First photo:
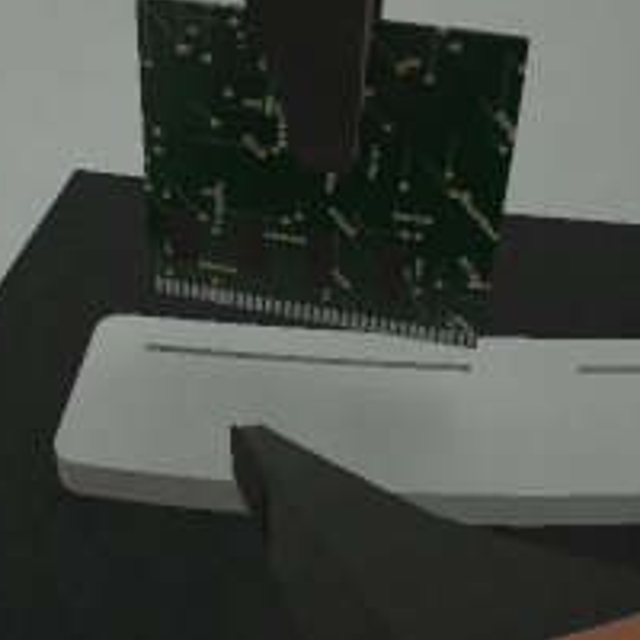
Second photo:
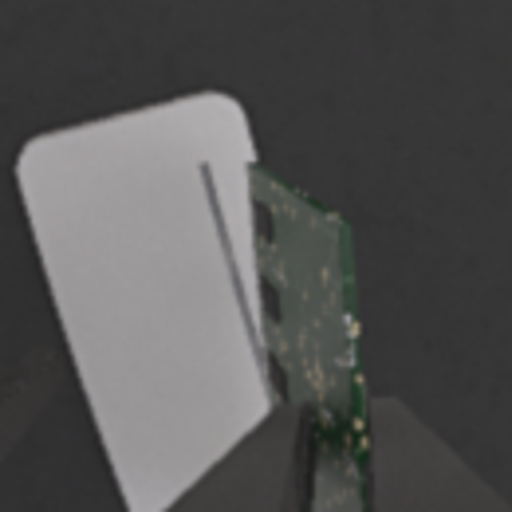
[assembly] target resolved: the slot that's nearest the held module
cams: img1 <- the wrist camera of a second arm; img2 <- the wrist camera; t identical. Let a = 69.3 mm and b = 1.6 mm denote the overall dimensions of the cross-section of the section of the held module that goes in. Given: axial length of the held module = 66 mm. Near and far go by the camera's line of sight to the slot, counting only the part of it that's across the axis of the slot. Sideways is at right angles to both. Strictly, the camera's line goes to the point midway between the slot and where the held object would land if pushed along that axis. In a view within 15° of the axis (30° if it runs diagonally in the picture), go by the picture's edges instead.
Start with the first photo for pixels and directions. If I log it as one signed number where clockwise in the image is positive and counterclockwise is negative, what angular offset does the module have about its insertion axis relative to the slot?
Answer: 11°
